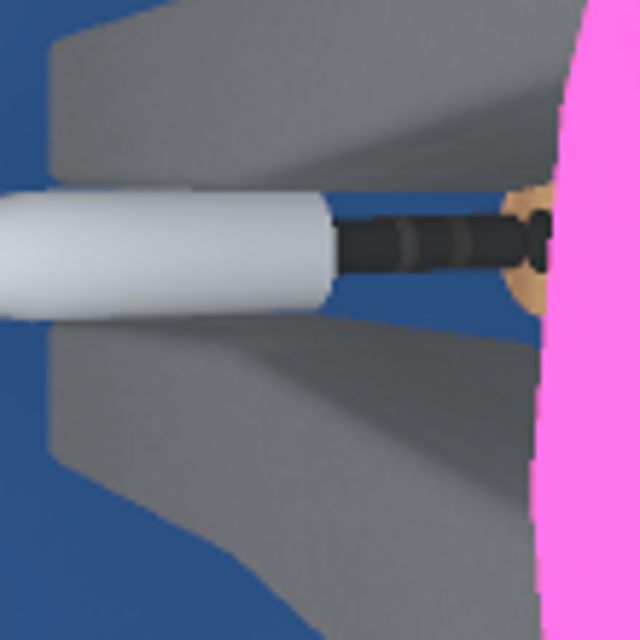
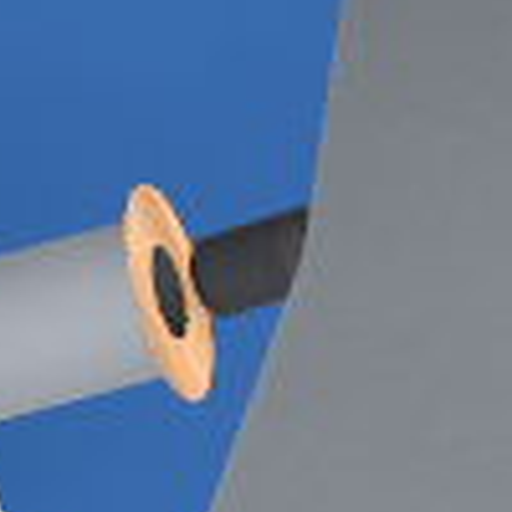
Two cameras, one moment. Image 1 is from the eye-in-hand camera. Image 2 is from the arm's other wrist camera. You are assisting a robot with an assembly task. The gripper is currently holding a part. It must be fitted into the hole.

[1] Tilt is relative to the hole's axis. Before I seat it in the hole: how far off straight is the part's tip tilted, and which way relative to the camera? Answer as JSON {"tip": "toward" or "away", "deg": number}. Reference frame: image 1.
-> {"tip": "toward", "deg": 2}
